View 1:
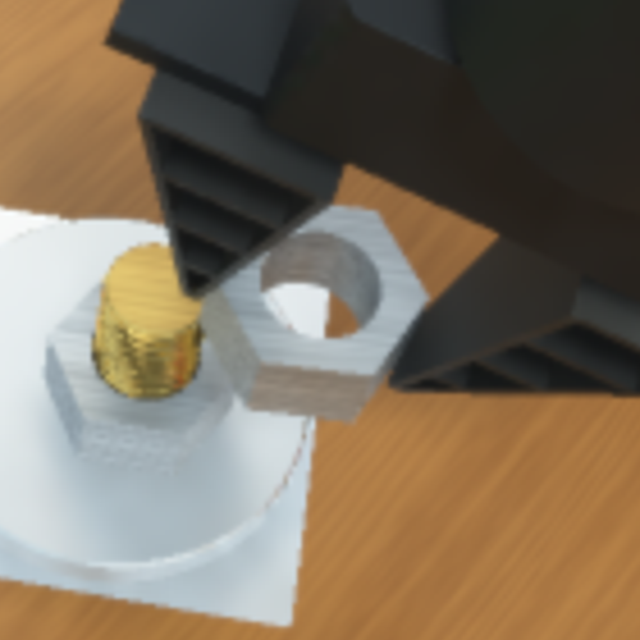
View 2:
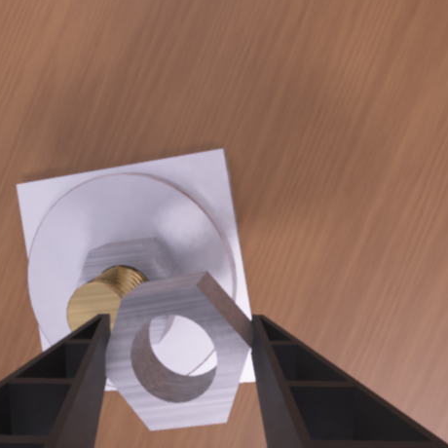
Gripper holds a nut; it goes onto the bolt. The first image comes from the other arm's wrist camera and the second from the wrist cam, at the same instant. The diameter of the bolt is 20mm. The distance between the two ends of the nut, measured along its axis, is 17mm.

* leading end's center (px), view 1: [302, 335]
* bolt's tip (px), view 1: [158, 287]
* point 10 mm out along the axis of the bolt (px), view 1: [164, 257]
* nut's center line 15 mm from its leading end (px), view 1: [318, 290]
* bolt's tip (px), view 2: [96, 316]
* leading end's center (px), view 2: [187, 336]
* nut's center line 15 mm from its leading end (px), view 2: [174, 356]
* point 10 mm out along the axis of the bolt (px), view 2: [83, 327]
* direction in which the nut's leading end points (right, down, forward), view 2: [0.25, -0.02, 0.97]
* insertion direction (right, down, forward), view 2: [0.26, -0.02, 0.97]
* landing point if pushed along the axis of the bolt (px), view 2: [189, 332]
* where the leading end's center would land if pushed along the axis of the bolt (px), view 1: [299, 344]
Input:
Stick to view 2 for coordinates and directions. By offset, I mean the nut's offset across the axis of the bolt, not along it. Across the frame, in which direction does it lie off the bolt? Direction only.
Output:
right
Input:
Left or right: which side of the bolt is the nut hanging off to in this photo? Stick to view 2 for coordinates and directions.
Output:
right
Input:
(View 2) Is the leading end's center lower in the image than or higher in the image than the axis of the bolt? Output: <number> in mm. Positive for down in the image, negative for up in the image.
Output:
2.3
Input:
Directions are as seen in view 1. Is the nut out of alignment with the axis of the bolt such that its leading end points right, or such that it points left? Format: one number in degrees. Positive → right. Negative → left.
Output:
-1
